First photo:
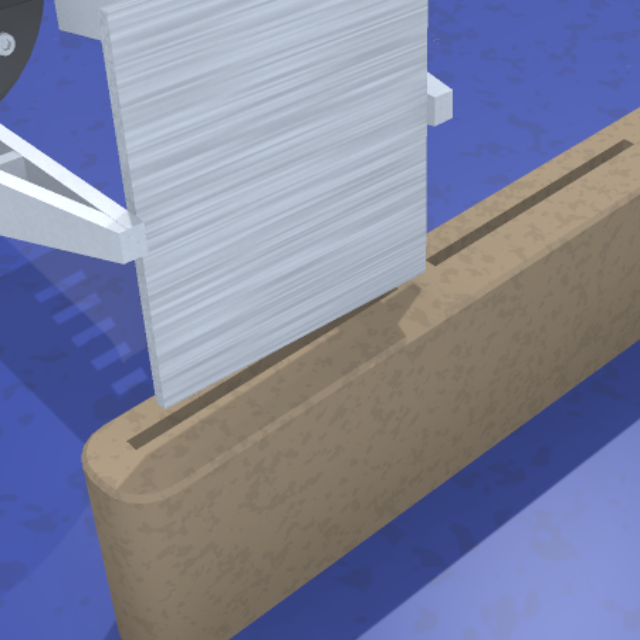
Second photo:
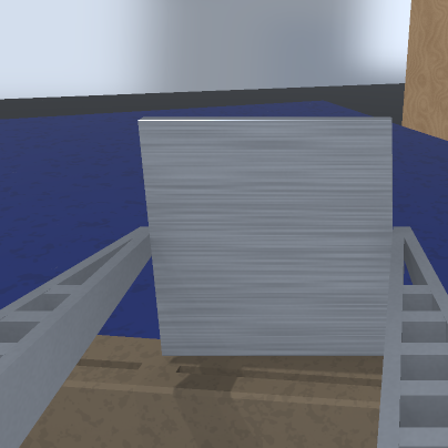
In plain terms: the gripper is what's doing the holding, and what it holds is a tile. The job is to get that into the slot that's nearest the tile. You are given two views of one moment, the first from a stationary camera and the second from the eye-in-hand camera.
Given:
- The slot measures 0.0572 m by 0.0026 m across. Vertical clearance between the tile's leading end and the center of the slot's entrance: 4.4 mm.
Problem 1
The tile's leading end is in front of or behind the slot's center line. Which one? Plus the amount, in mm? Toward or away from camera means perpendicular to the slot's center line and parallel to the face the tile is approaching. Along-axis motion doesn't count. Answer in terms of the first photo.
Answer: behind, 1.3 mm
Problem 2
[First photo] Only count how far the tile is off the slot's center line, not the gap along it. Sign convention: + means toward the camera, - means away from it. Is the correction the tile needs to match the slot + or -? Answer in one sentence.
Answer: The correction is +.
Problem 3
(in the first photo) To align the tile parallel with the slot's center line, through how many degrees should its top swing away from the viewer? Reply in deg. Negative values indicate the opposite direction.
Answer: -8.5
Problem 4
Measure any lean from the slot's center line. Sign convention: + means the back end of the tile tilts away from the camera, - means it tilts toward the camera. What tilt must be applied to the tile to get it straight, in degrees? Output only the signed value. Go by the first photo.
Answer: -8.5
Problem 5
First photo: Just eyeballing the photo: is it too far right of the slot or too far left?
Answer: It's too far right.
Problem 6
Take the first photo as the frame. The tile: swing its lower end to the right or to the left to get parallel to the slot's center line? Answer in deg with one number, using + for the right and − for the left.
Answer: -1.4
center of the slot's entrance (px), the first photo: (270, 360)
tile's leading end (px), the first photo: (300, 333)
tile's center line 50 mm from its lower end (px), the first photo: (281, 34)
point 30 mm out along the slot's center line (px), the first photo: (262, 211)
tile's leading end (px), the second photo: (278, 353)
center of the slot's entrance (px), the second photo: (294, 377)
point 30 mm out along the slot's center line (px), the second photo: (302, 258)
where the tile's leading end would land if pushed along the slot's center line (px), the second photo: (277, 369)
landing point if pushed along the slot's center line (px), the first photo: (300, 353)
